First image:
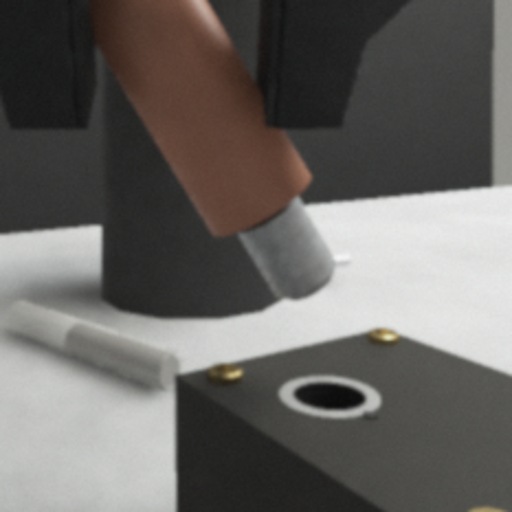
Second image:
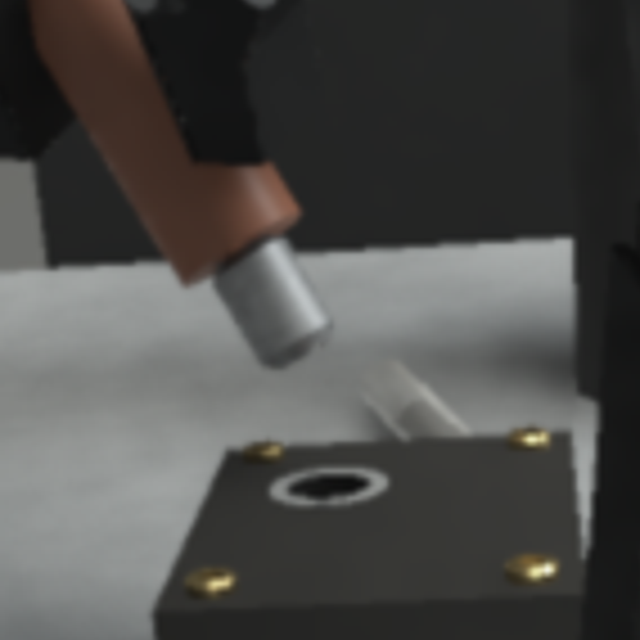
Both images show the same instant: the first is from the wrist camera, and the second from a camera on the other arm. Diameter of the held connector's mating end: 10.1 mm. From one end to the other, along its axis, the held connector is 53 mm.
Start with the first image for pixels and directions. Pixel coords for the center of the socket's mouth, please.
(329, 395)

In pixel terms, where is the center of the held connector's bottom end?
(310, 285)

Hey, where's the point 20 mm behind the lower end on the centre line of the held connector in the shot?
(239, 168)

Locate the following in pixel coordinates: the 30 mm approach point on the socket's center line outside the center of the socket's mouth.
(330, 186)

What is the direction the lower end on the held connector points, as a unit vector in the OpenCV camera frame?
[0.52, 0.85, 0.09]

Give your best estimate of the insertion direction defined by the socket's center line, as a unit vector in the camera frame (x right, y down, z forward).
[0.00, 1.00, 0.02]

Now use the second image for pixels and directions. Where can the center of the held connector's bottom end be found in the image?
(304, 354)

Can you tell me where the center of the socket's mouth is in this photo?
(328, 486)

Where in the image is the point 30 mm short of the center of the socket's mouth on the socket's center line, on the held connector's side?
(308, 232)

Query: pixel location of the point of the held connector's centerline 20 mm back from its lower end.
(214, 205)

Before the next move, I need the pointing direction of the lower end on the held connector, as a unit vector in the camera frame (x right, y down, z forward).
[0.52, 0.84, 0.11]

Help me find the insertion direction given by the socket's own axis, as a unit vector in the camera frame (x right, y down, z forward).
[0.08, 0.91, 0.42]

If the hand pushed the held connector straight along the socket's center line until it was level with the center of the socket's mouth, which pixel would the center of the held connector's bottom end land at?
(315, 482)

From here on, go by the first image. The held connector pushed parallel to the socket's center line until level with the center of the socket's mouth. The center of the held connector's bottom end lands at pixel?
(310, 393)

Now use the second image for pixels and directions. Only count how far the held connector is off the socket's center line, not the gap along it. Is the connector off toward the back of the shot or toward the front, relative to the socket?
Toward the back

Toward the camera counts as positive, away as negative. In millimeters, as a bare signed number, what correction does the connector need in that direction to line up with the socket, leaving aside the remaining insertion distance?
2.2

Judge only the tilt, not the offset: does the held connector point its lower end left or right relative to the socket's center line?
Right

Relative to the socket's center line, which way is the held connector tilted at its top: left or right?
Left

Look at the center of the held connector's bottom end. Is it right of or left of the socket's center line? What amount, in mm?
1.6 mm left

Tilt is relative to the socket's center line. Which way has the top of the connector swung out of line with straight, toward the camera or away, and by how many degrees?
Away from the camera, 17°

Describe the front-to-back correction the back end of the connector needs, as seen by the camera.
Leaning toward the camera

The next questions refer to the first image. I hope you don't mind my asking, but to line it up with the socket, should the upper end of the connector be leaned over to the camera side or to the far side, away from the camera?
Far side
